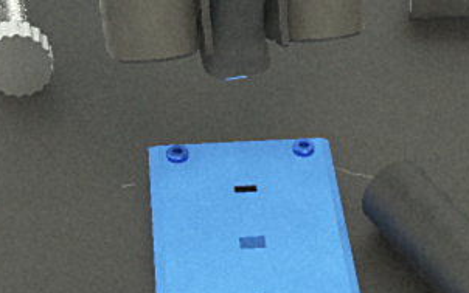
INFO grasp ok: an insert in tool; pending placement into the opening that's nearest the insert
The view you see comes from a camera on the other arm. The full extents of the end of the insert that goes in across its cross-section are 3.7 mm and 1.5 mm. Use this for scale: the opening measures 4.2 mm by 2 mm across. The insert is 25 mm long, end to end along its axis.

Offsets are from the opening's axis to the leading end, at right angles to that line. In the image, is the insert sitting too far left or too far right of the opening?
Left
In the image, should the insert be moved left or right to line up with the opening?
Right
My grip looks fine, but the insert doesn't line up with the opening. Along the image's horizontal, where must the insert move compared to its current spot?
To the right of it.
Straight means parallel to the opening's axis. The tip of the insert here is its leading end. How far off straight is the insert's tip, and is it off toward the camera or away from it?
13°, away from the camera
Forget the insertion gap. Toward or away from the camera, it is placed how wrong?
Too much toward the camera
